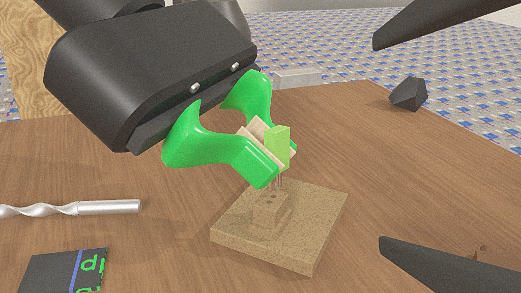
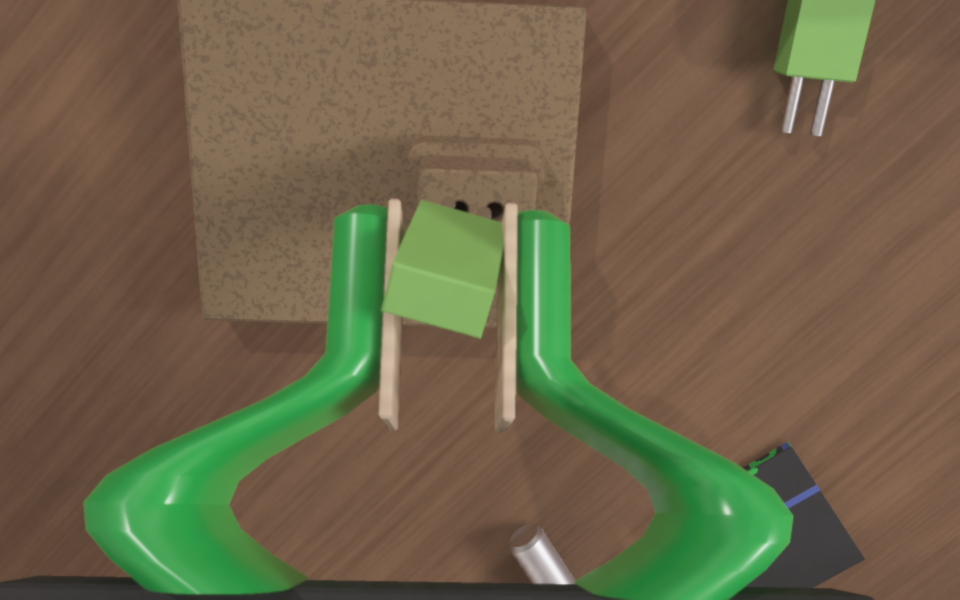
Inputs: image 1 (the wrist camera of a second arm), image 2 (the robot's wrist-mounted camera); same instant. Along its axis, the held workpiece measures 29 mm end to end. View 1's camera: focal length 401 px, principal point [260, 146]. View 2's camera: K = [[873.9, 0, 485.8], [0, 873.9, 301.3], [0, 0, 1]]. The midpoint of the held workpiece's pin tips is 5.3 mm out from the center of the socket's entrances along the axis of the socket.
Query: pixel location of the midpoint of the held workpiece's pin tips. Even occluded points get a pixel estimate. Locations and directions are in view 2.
[466, 208]

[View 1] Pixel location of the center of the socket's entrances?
[271, 198]

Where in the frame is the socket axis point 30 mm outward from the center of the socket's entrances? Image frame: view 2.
[481, 282]

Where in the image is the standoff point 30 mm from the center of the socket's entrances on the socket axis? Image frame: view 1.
[274, 141]

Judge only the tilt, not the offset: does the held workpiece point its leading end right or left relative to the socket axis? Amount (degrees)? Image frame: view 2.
7 deg right

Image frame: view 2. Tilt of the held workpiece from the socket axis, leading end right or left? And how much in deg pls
7 deg right

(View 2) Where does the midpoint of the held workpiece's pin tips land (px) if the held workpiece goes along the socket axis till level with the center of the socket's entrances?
[465, 198]

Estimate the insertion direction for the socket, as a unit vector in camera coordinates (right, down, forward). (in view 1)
[-0.03, 0.88, 0.47]

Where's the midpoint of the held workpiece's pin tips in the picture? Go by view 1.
[276, 188]

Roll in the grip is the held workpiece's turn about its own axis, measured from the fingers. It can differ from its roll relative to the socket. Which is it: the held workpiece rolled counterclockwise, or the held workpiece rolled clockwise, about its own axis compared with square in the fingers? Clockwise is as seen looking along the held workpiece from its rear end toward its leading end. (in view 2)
clockwise

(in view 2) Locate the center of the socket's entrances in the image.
[476, 211]

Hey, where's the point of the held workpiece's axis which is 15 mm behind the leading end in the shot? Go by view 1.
[276, 158]

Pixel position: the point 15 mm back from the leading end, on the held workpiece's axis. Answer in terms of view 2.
[452, 251]

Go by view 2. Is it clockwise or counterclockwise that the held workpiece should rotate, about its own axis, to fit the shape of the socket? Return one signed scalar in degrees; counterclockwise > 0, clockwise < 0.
+13

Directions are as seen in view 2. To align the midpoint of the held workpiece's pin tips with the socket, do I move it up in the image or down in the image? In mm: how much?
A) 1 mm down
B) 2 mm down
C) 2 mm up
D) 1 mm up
B

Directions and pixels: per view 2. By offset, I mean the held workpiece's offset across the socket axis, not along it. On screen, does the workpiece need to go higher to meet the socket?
No

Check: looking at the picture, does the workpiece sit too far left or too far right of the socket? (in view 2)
Too far left

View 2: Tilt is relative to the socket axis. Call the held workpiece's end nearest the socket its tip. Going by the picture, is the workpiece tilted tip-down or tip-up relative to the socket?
tip-up

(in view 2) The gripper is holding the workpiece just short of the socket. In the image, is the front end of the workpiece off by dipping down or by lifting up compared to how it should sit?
up

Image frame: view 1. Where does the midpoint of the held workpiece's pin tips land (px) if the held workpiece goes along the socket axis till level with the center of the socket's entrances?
[276, 197]
